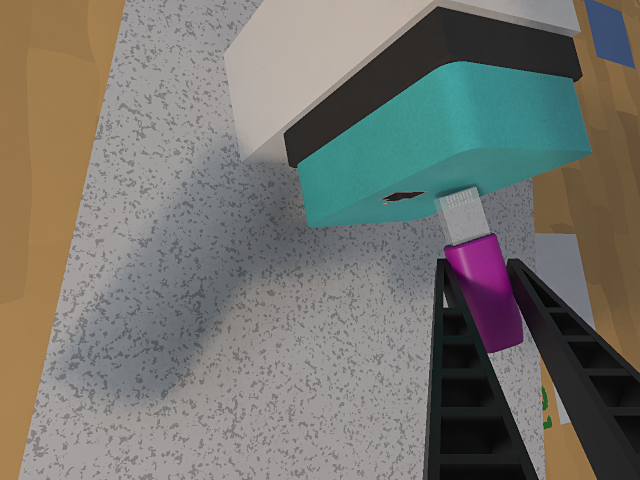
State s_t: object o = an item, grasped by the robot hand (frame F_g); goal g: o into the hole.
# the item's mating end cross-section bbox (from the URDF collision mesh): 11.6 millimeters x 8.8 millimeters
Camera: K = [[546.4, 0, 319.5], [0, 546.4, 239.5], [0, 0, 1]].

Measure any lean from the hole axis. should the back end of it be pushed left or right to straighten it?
left

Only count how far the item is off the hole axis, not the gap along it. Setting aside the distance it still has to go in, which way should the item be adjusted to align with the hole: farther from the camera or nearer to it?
Nearer

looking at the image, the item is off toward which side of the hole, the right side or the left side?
the right side

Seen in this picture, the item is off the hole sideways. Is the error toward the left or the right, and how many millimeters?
Toward the right, 14.6 mm

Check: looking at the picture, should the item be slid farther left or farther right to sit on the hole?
Farther left

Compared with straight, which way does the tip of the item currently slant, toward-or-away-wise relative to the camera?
Toward the camera

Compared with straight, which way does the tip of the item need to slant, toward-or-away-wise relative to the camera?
Away from the camera

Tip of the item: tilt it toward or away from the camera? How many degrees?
Away, 13°
